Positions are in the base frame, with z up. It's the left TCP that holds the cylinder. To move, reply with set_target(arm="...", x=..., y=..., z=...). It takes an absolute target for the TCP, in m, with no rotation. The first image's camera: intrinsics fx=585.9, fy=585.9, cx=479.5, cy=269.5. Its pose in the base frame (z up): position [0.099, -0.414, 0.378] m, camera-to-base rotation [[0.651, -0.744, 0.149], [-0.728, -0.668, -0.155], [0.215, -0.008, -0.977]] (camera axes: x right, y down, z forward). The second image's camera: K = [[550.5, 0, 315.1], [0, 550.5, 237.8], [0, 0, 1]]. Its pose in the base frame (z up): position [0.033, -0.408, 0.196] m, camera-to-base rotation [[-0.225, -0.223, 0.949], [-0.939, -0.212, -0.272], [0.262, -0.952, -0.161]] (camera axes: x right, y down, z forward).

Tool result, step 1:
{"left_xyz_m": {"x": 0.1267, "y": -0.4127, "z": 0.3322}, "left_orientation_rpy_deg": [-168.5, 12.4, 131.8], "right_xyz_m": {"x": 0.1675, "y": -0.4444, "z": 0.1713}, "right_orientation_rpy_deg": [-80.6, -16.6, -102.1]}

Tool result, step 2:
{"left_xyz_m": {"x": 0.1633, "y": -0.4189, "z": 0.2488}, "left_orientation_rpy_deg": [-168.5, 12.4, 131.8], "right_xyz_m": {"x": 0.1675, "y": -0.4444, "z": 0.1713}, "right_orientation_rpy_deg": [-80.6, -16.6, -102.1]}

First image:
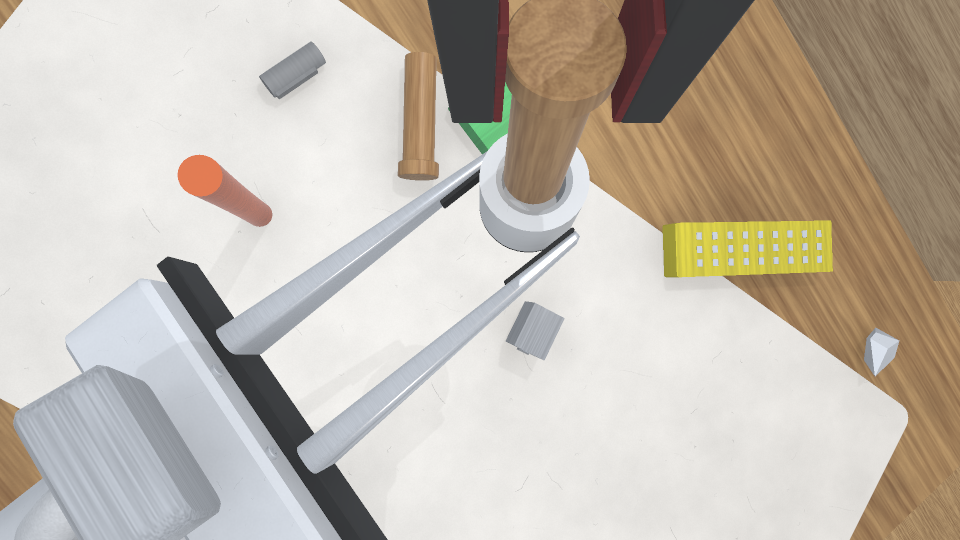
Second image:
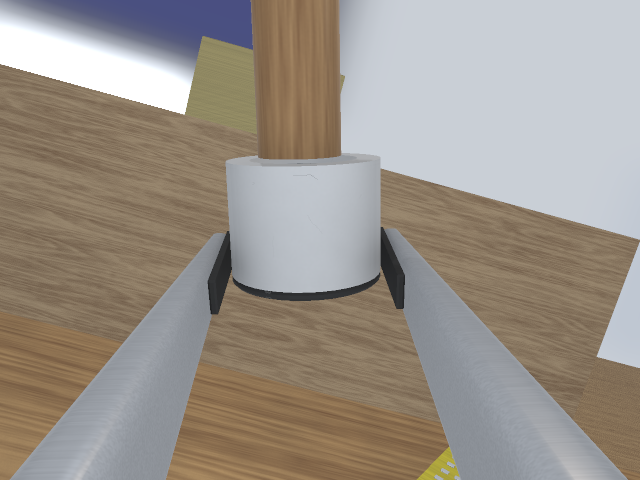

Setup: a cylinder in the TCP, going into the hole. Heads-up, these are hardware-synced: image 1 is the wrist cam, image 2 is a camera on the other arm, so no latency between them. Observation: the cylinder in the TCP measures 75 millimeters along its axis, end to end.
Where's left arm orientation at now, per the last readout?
[-168.5, 12.4, 131.8]
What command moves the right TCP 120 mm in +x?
set_target(arm="right", x=0.2875, y=-0.4444, z=0.1713)
